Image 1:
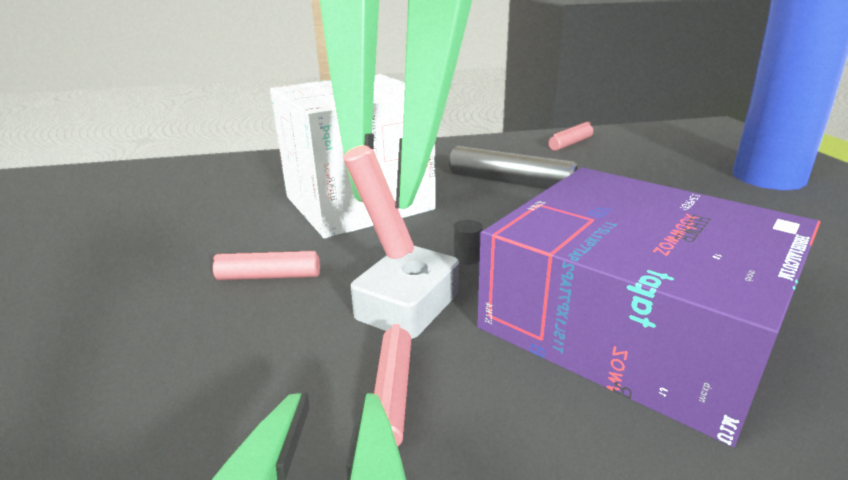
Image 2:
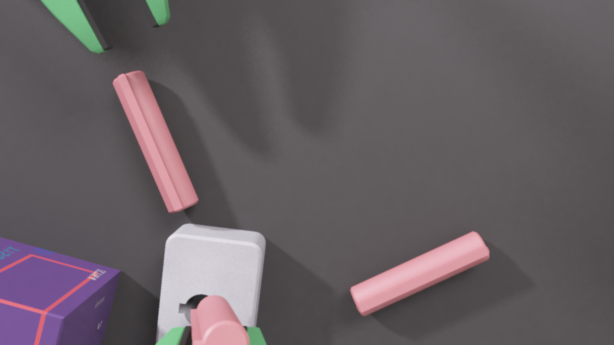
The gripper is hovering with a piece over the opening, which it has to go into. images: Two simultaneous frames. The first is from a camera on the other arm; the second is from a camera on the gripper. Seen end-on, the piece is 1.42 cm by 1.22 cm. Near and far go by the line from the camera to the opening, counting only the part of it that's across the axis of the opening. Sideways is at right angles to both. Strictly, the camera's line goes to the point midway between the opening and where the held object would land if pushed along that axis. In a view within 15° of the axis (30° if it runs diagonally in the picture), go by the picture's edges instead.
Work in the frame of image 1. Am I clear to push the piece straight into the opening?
No. Tilt the piece's back end 17.3° right and 4.8° to the far side, pivoting on its leading end. Turn it 7.2° clockwise, as seen from its back end. Move the piece 7.0 mm right. Then push it straight in.
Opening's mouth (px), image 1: (414, 267)
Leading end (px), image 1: (399, 251)
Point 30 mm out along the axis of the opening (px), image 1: (412, 212)
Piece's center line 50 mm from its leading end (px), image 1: (359, 161)
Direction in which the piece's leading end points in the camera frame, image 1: [0.31, 0.79, 0.53]
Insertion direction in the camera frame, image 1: [0.02, 0.88, 0.48]
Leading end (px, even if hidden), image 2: (213, 312)
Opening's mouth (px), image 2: (201, 311)
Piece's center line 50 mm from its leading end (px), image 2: (224, 341)
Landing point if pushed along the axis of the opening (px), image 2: (218, 303)
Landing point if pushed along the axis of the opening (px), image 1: (400, 268)
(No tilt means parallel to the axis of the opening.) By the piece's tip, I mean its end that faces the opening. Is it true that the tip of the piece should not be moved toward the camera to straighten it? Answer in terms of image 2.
No
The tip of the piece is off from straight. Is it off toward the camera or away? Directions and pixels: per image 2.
away
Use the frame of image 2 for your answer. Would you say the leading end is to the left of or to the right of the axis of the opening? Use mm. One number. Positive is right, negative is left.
4.2
